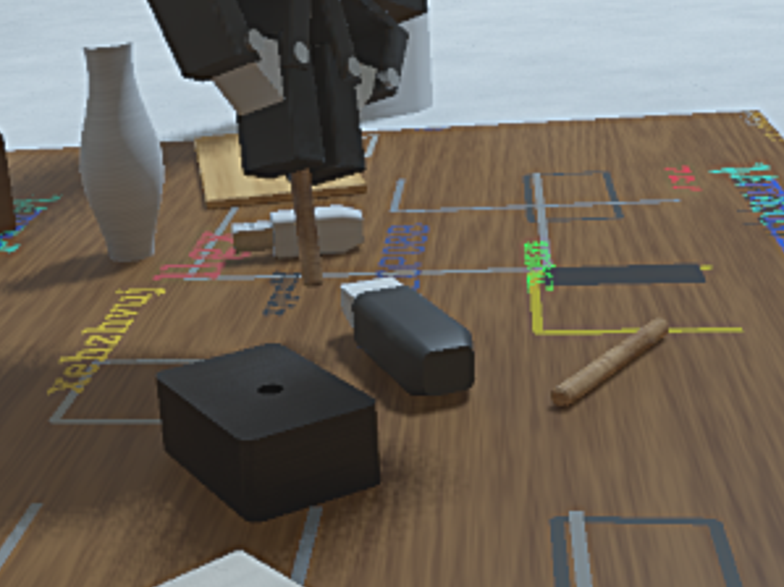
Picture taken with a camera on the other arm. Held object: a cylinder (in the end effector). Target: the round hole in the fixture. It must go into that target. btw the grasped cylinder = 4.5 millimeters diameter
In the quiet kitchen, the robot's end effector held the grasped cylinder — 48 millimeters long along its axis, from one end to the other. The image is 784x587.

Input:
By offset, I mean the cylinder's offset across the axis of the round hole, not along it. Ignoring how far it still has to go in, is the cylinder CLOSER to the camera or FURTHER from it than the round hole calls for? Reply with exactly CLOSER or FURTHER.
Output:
FURTHER
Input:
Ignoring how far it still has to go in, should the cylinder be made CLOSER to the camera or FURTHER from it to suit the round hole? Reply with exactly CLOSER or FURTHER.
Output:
CLOSER
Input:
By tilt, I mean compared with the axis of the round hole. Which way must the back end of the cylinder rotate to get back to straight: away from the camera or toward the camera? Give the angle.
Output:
Toward the camera, 27°
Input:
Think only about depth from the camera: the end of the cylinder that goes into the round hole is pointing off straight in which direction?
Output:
Toward the camera
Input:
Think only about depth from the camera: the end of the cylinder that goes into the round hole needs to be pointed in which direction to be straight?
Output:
Away from the camera
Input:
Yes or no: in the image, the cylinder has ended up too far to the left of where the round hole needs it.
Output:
No
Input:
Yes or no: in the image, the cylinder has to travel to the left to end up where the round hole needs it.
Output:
Yes
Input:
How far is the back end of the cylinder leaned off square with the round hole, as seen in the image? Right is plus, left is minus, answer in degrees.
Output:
-2°
